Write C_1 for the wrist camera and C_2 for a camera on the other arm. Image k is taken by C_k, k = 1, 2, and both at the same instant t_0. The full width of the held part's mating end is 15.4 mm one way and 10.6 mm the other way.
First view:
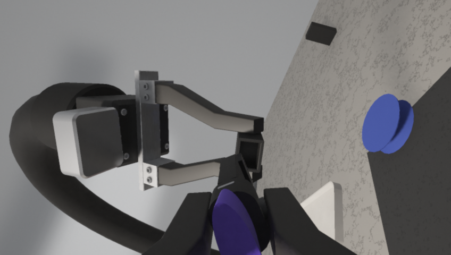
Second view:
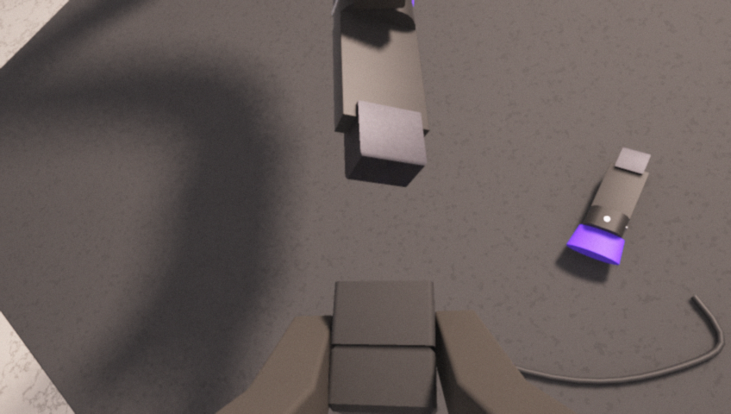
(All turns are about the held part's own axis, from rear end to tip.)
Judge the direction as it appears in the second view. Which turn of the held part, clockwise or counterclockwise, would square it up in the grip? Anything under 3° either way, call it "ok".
Counterclockwise

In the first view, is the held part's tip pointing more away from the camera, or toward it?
Away

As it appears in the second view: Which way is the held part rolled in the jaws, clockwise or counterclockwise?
Clockwise
